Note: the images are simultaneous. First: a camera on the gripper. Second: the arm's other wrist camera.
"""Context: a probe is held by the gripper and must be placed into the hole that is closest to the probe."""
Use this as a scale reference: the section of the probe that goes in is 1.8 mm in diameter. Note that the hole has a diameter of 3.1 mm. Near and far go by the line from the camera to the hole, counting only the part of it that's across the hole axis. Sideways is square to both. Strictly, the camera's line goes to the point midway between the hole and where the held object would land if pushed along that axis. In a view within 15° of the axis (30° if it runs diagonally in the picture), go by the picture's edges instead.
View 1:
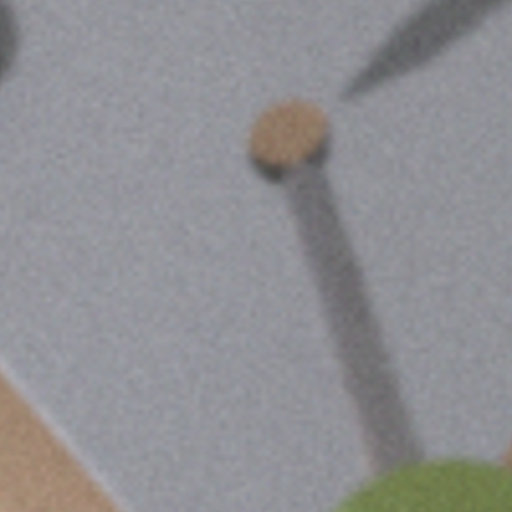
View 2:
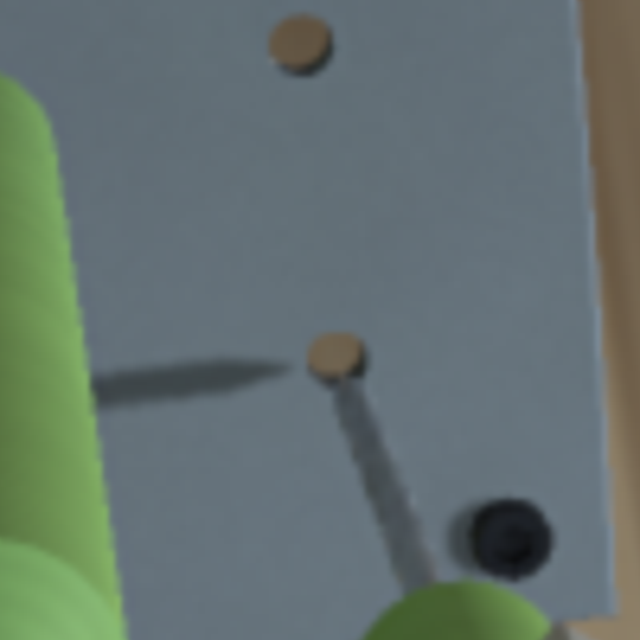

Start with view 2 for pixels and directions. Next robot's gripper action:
It's lined up and straight, so slide it straight in.
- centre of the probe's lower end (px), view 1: (295, 162)
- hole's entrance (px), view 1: (291, 143)
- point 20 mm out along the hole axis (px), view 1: (364, 366)
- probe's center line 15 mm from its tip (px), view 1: (350, 329)
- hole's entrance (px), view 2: (337, 360)
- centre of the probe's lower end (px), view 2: (343, 376)
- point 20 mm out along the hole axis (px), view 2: (395, 513)
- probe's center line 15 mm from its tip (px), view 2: (387, 490)
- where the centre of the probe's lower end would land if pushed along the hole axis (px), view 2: (337, 362)
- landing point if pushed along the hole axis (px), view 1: (288, 141)
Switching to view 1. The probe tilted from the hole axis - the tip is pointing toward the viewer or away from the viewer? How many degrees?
0°
